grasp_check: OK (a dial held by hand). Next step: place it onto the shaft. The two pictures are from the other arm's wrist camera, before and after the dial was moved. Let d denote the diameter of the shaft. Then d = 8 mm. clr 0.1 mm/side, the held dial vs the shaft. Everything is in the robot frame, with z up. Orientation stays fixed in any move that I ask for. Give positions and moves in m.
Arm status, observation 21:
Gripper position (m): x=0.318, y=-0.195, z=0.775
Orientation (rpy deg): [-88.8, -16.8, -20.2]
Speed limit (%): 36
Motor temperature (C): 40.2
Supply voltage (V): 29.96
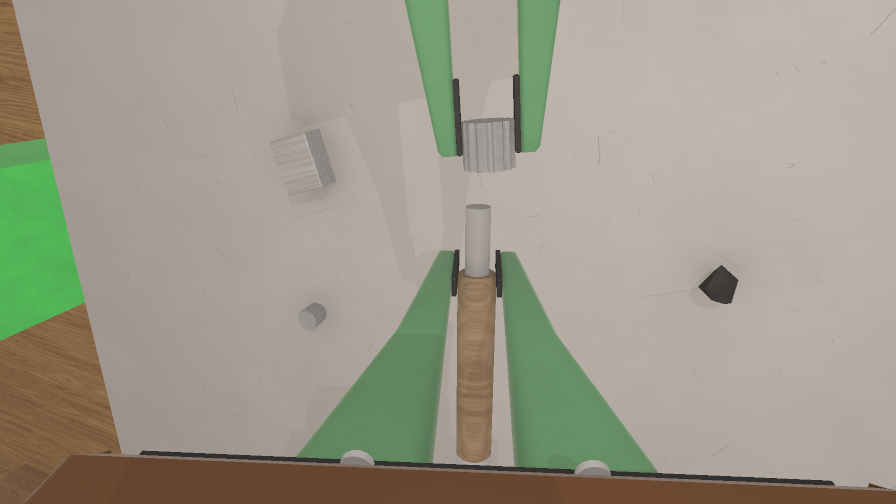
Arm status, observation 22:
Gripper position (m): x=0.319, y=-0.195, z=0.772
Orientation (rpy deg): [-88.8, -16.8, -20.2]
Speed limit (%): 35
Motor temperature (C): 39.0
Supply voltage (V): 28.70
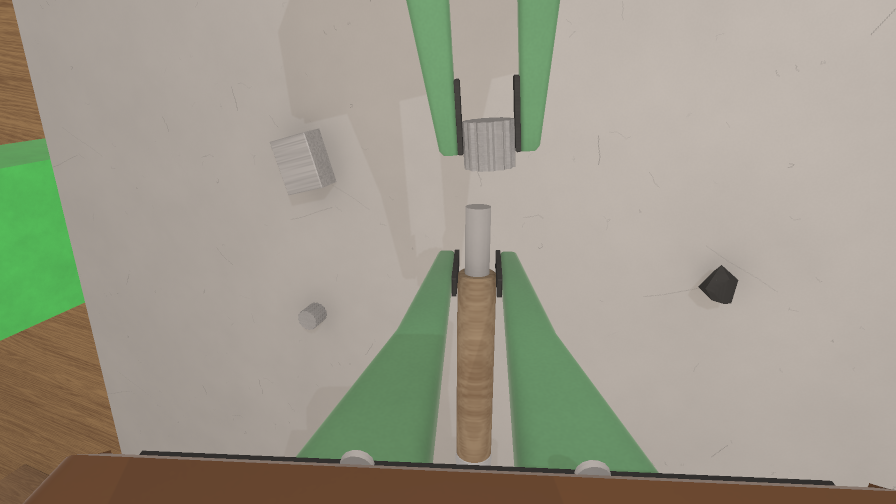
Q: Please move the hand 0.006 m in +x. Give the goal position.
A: x=0.325, y=-0.195, z=0.772

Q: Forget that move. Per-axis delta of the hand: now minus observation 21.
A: x=0.001, y=0.000, z=-0.003

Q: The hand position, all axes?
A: x=0.319, y=-0.195, z=0.772
